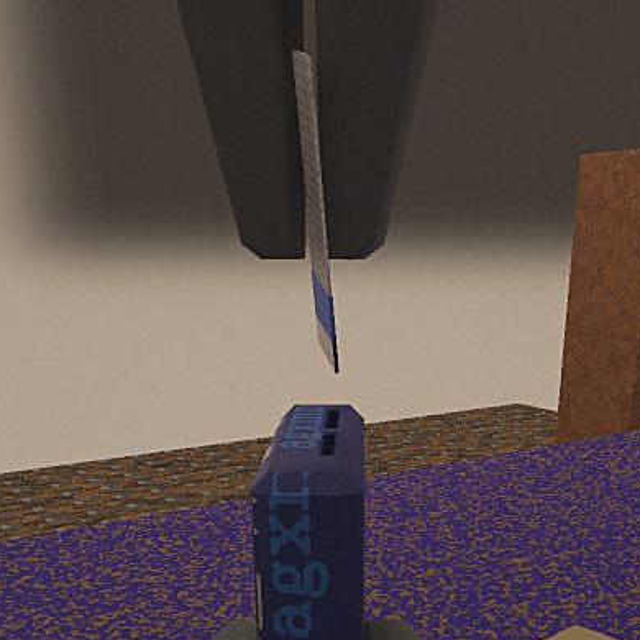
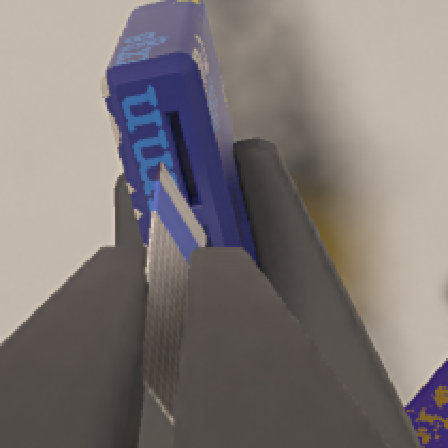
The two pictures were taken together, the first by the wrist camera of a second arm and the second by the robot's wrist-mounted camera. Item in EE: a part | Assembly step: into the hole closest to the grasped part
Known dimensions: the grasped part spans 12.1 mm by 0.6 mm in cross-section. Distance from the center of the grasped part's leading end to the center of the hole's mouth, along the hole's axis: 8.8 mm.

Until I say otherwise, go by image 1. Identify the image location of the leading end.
(328, 356)
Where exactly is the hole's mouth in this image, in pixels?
(332, 418)
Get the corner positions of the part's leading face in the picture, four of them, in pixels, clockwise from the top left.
(318, 342), (322, 341), (339, 373), (335, 373)
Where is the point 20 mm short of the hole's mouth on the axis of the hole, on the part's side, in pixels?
(330, 267)
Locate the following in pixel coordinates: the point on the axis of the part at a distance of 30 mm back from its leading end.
(304, 105)
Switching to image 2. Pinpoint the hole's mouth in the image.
(183, 160)
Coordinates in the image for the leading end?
(182, 199)
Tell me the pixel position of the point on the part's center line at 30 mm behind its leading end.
(168, 374)
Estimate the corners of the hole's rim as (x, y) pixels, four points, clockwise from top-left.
(166, 113), (177, 111), (200, 205), (190, 207)
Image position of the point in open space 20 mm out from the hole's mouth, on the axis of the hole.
(177, 216)
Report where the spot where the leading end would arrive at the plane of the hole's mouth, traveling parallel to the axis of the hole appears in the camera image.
(184, 176)
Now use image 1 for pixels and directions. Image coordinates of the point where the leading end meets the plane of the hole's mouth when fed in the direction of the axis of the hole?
(329, 421)
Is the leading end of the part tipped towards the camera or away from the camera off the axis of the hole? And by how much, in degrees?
Away, 14 deg
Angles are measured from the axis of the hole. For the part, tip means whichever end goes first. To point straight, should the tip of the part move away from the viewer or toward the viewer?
toward
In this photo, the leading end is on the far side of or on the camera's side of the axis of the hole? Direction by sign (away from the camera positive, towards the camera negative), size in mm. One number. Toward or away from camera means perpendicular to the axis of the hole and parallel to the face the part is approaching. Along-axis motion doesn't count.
-2
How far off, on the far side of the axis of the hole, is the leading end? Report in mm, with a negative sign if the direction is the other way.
-2
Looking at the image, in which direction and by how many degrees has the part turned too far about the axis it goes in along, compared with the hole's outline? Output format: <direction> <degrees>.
counterclockwise 12
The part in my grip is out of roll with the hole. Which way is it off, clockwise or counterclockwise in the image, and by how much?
Counterclockwise, by 12°.
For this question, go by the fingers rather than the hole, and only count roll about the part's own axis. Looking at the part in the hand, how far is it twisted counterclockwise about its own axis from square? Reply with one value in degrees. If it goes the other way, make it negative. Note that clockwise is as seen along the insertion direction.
+25
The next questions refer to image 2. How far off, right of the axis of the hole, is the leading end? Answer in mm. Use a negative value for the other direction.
0
